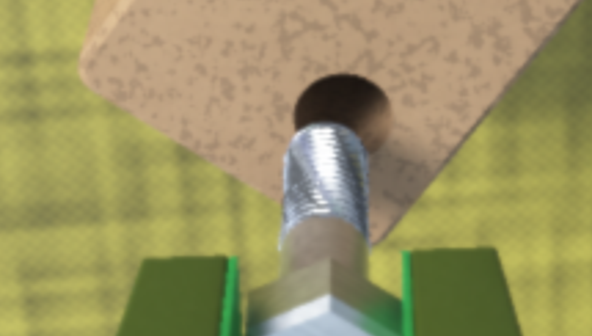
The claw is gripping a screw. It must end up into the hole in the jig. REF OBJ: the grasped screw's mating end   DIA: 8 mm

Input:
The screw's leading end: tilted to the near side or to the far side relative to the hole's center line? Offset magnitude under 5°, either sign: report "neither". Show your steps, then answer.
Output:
If it were straight, the screw would be seen about 29° from end-on
It's seen about 27° from end-on
Its tail end leans 29 - 27 = 2° to the near side, so its leading end points to the far side
Final answer: neither
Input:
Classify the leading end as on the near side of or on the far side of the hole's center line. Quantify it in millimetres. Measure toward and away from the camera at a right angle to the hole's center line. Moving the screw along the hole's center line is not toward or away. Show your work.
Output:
Leading end at (326, 157), hole at (343, 118)
Gap along the axis ≈ 1.7 mm
Pushed straight in, it lands at (326, 149)
Its miss has a component of 31.1 px to the far side
Scale that way ≈ 9.26 px/mm
Offset = 31.1 / 9.26 = 3.4 mm
Final answer: Far side, 3.4 mm
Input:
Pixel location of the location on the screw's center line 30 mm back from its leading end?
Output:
(323, 326)
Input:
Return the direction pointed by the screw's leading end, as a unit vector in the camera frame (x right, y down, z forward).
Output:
[-0.03, -0.40, 0.92]
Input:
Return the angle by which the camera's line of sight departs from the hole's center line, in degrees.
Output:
28°
